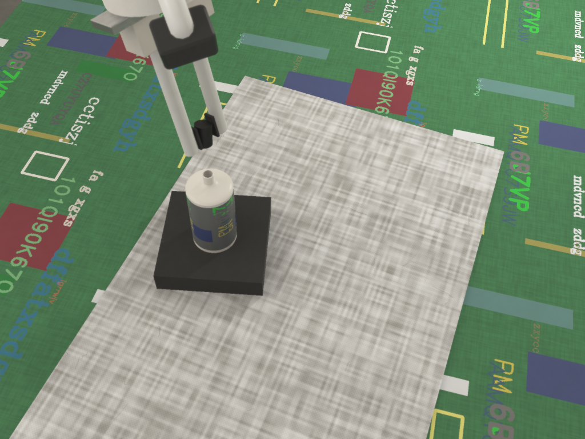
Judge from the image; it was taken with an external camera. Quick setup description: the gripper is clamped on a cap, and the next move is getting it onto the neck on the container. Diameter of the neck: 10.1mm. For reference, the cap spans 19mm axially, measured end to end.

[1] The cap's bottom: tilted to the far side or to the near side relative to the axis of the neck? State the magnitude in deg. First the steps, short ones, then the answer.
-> If it were straight, the cap would be seen about 43° from end-on
It's seen about 58° from end-on
Its top leans 58 - 43 = 15° to the far side, so its bottom points to the near side
Final answer: near side, 15°

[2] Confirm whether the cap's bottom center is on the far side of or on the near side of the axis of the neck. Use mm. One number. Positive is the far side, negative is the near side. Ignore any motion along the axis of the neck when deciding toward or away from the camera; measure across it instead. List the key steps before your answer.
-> Bottom at [203, 144], neck at [207, 174]
Gap along the axis ≈ 45.6 mm
Pushed straight on, it lands at [208, 180]
Its miss has a component of 6.5 px to the near side
Scale that way ≈ 0.89 px/mm
Offset = 6.5 / 0.89 = 7.3 mm
Final answer: -7.3

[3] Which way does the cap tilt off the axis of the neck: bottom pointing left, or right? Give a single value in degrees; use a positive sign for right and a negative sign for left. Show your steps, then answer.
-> Bottom at [203, 144]
10 mm back along its center line: [203, 133]
If it were straight, that would be at [202, 135]
The difference has a component of 0.7 px right
At about 1.27 px/mm, that's 0.7 / 1.27 = 0.6 mm
Its top leans asin(0.6 / 10) = 3° that way, so its bottom points left
Final answer: -3
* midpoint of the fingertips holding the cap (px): [206, 141]
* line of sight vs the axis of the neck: 40°
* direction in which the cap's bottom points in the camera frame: [-0.04, 0.79, 0.62]
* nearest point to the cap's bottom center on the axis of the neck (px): [203, 137]
